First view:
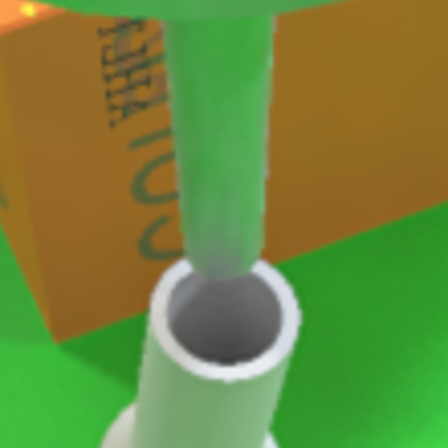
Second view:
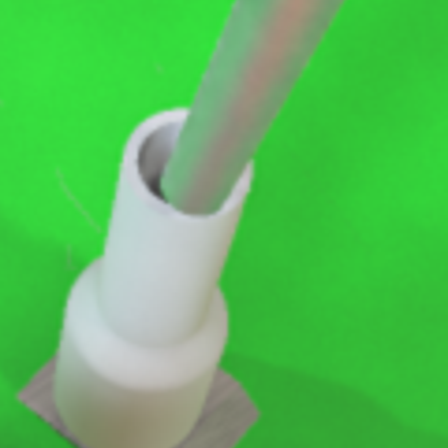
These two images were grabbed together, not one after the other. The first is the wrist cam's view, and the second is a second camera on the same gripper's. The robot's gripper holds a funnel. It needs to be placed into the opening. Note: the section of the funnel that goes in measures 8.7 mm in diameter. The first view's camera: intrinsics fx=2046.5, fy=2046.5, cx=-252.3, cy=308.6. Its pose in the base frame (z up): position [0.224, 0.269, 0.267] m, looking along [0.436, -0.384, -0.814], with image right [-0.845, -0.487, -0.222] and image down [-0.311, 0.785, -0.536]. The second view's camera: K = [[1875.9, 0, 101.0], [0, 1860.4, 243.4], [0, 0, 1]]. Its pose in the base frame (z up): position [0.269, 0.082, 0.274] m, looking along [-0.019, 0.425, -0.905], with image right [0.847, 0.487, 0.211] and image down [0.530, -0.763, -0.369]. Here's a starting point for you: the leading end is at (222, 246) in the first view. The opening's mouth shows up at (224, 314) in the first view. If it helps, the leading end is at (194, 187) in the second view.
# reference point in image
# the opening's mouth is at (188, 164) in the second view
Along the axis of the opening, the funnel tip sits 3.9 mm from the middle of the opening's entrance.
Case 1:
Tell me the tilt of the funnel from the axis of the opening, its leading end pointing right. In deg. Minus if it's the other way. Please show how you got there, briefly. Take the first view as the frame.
Leading end at (222, 246)
30 mm back along its center line: (218, 65)
If it were straight, that would be at (260, 61)
The difference has a component of 40.4 px left
At about 12.94 px/mm, that's 40.4 / 12.94 = 3.1 mm
Its rear end leans asin(3.1 / 30) = 6° that way, so its leading end points right
=> 6
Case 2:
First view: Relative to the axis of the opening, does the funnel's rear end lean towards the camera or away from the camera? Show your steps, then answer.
If it were straight, the funnel would be seen about 30° from end-on
It's seen about 29° from end-on
Its rear end leans 30 - 29 = 1° towards the camera, so its leading end points away from the camera
=> Towards
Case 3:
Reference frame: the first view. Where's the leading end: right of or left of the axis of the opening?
Left
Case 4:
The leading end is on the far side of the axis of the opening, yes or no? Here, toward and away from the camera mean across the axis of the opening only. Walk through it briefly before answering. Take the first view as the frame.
The first view: leading end at (222, 246), opening at (224, 314)
The second view: leading end at (194, 187), opening at (188, 164)
Let g be the gap along the axis, d the offset away from the first view's camera, and s the offset to the right in the first view
s ≈ -1.4 mm
In the first view it looks 6.0 mm out along the axis: 0.47 g + 0.88 d + 0.01 s = 6.0
In the second view it looks -2.1 mm out along the axis: 0.52 g - 0.85 d + 0.04 s = -2.1
Solving: g = 3.9 mm, d = 4.8 mm
=> Yes
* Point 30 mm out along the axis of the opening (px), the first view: (262, 141)
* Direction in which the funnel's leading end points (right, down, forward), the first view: [0.21, 0.45, 0.87]
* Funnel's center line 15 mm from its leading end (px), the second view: (233, 109)
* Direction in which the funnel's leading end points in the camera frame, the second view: [-0.20, 0.46, 0.86]
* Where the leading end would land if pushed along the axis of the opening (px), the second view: (189, 205)
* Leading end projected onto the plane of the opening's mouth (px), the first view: (218, 267)
